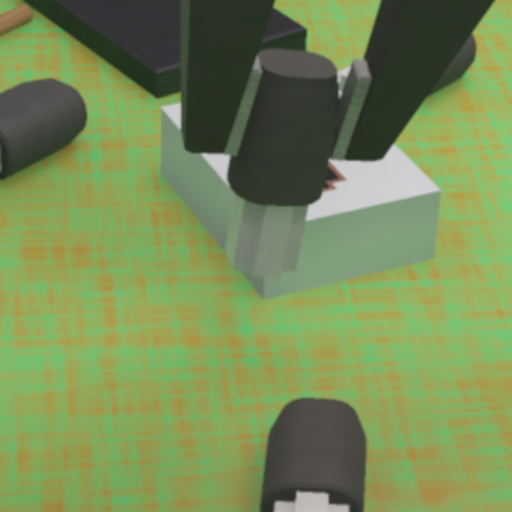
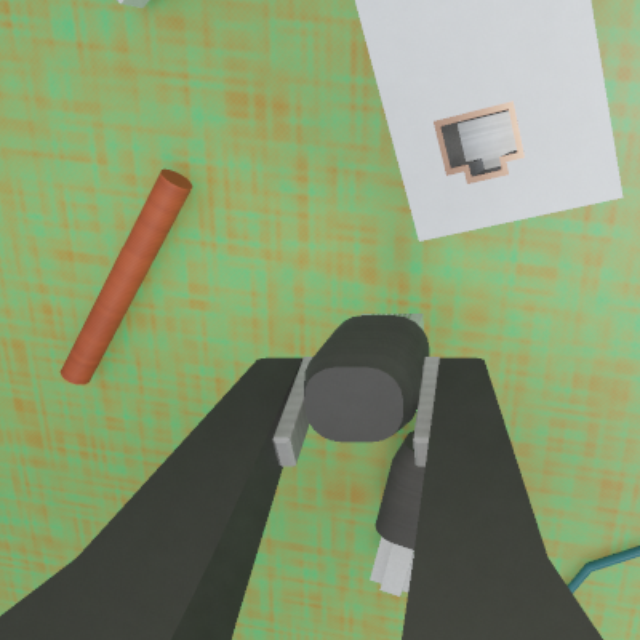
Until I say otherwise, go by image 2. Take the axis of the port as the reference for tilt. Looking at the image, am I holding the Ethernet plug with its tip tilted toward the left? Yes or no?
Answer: Yes

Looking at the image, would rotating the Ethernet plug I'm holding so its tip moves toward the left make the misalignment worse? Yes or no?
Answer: Yes

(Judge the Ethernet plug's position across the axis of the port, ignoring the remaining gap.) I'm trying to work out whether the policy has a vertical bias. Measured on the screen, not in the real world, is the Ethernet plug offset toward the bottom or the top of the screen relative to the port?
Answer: Bottom

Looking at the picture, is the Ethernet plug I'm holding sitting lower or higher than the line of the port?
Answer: lower

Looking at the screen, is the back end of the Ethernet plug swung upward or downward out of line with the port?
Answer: upward

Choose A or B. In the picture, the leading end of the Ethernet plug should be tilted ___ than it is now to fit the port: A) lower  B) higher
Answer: B

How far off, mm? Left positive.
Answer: 16.1 mm

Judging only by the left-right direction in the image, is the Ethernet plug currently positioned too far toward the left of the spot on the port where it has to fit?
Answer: Yes

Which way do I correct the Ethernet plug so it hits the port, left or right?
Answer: right

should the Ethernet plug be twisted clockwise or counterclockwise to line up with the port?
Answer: counterclockwise
